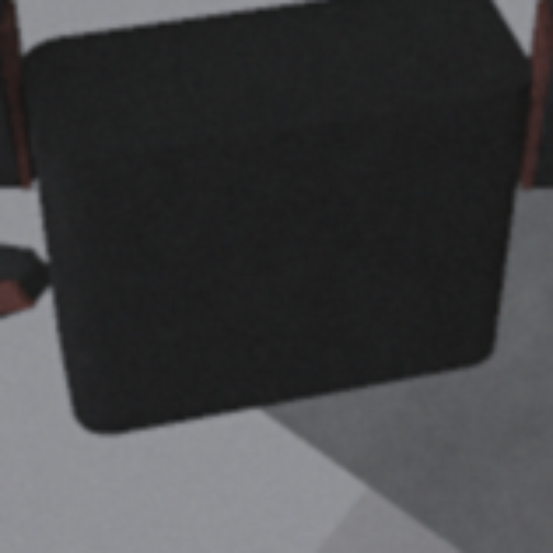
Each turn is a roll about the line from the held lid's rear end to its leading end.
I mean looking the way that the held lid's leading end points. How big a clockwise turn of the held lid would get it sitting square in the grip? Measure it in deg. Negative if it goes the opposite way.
+14
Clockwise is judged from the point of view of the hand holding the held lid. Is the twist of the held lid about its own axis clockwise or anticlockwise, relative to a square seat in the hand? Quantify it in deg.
14° anticlockwise
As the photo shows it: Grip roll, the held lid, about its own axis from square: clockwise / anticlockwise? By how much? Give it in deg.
14° anticlockwise
